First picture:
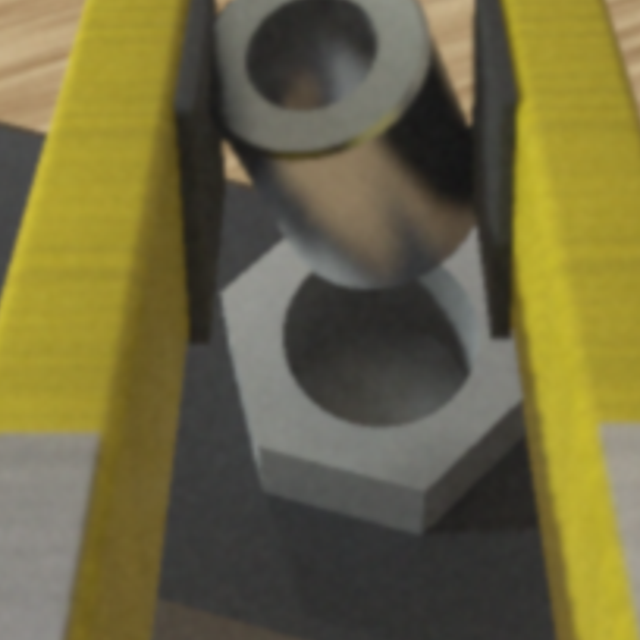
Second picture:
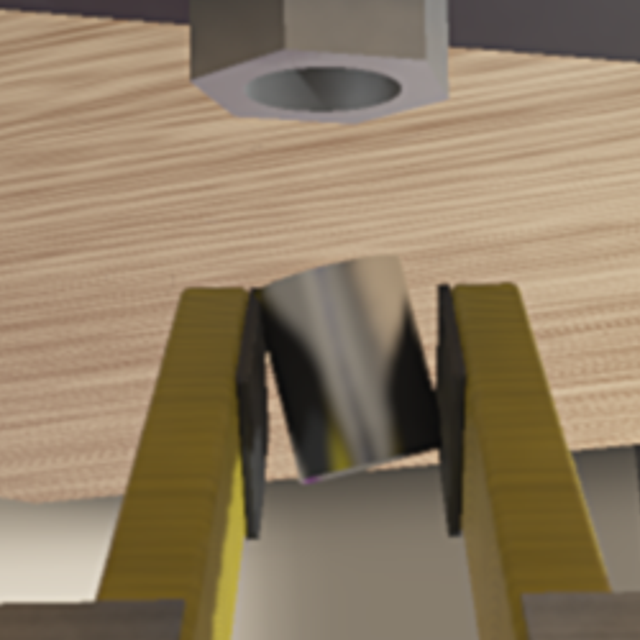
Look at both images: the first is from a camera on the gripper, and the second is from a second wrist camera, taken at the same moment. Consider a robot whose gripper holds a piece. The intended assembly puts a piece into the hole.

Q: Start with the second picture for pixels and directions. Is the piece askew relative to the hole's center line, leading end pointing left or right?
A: left
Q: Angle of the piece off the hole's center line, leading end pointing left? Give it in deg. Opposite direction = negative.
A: +14
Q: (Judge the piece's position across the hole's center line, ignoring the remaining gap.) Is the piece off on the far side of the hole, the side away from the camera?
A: Yes
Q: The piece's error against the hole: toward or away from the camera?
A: Away
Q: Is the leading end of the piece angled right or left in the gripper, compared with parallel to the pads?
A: left
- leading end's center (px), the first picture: [381, 191]
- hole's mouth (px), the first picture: [380, 334]
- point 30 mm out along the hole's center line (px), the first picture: [382, 200]
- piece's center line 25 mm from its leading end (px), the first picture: [313, 55]
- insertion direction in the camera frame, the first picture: [0.01, 0.52, 0.85]
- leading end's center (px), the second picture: [326, 276]
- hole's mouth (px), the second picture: [323, 90]
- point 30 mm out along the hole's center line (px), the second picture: [326, 321]
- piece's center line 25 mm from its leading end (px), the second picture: [373, 461]
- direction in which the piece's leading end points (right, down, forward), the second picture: [-0.25, -0.97, 0.07]
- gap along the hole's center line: 23.6 mm
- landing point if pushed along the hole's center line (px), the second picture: [323, 100]
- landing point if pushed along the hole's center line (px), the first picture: [380, 296]
